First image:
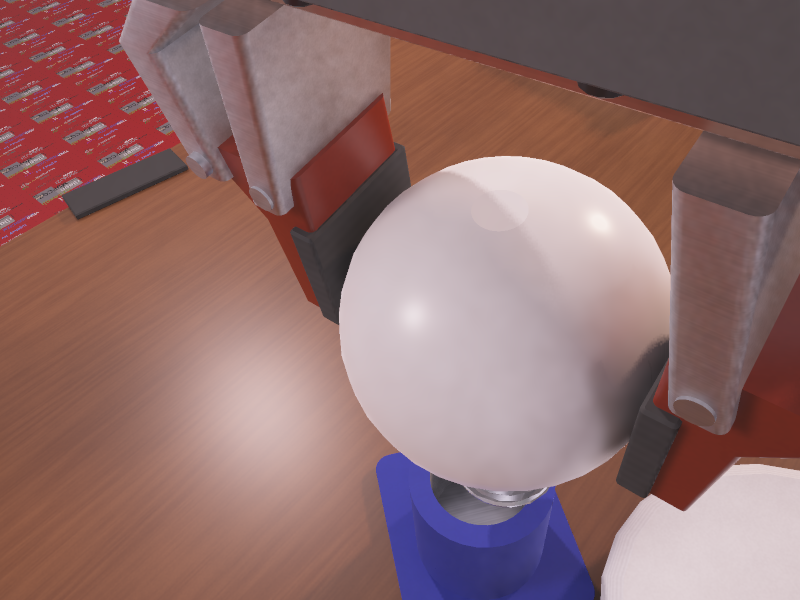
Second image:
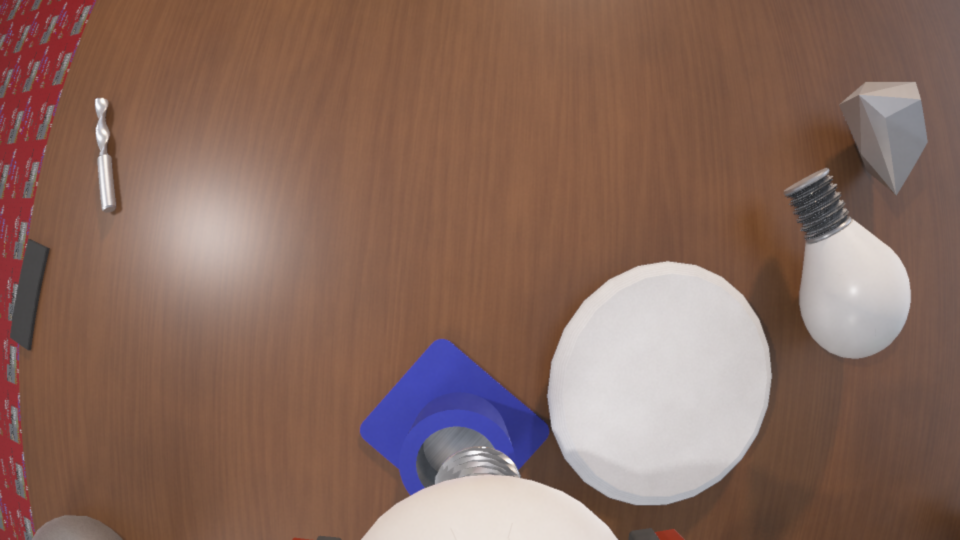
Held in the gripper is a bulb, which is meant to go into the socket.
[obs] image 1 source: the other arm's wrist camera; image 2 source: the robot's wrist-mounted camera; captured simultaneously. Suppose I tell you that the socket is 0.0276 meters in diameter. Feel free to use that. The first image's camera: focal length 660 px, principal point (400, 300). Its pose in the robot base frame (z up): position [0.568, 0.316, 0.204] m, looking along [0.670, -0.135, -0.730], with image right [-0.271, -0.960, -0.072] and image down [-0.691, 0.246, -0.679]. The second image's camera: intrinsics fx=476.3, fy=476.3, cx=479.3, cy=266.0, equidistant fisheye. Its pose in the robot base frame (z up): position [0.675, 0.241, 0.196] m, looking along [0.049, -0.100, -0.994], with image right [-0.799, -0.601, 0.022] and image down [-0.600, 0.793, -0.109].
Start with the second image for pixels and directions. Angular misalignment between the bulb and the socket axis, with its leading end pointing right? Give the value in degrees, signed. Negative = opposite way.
-1.1
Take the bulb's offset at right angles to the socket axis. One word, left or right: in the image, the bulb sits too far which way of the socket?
right
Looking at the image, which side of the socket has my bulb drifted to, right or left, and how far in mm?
Right, 6.6 mm
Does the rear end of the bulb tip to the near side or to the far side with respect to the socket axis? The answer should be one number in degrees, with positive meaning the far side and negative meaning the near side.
7.2
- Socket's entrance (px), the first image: (481, 475)
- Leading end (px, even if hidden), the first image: (504, 458)
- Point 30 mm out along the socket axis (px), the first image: (483, 413)
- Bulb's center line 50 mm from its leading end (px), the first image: (502, 350)
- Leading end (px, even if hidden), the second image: (478, 482)
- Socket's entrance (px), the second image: (457, 465)
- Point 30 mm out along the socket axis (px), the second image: (454, 498)
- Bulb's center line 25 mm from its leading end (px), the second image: (481, 525)
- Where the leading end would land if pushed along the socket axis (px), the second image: (477, 466)
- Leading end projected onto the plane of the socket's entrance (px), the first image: (502, 489)
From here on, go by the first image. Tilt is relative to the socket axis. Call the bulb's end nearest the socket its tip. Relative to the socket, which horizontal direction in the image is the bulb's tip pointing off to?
Right
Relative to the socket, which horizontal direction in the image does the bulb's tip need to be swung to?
Left
